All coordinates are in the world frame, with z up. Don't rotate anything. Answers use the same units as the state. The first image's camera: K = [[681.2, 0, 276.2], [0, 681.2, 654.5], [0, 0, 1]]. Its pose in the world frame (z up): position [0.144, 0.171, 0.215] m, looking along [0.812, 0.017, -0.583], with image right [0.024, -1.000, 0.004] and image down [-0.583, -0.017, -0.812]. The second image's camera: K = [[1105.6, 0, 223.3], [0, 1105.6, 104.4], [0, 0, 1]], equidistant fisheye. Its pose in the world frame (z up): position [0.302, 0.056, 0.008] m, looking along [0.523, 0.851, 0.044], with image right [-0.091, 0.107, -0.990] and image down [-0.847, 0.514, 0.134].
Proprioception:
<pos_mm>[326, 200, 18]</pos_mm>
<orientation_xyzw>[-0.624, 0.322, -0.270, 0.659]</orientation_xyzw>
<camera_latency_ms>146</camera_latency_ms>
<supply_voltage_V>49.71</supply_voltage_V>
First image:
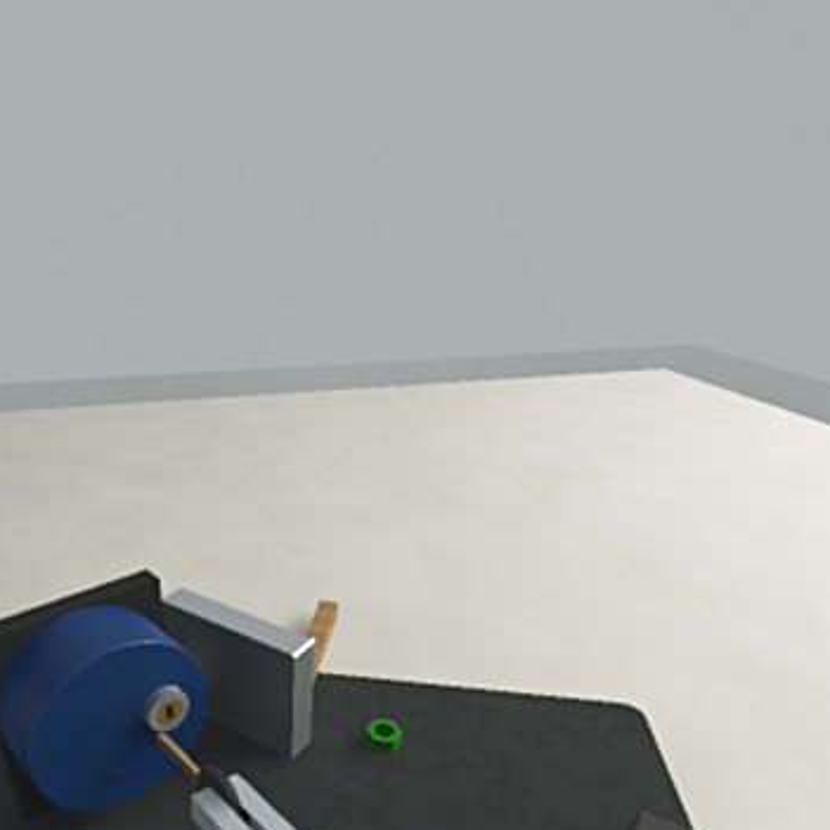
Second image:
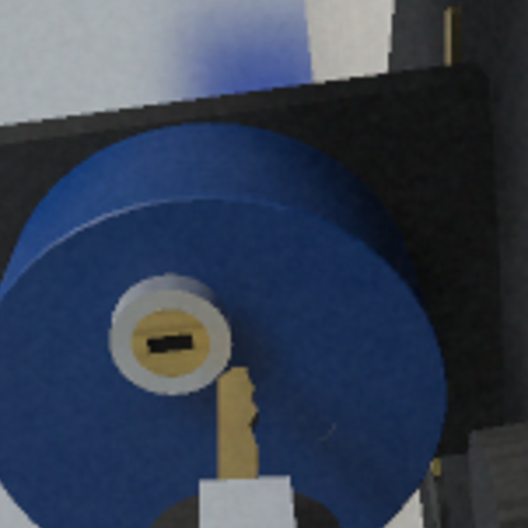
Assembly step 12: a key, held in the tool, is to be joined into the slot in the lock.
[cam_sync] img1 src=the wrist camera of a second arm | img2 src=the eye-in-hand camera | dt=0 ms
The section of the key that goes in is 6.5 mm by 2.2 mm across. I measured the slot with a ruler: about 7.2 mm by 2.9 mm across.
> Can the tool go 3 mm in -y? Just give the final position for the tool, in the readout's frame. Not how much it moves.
[326, 197, 18]
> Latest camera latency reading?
146 ms
